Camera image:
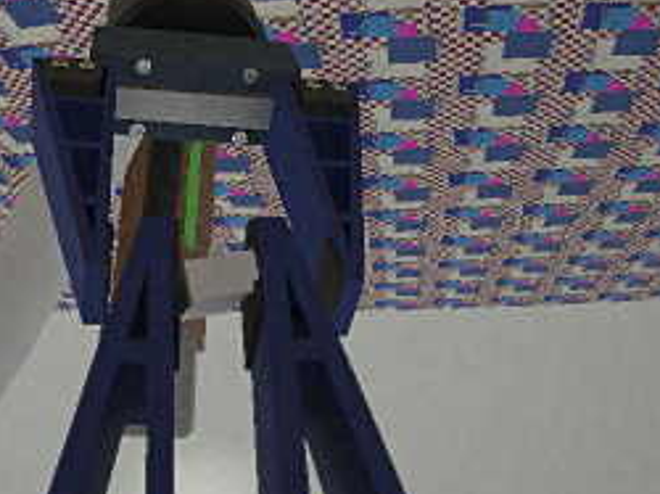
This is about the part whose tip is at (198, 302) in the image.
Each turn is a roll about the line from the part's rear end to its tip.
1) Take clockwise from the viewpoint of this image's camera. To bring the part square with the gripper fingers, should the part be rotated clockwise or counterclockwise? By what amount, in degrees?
clockwise, 10 deg
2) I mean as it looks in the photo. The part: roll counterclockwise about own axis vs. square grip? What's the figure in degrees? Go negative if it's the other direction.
10
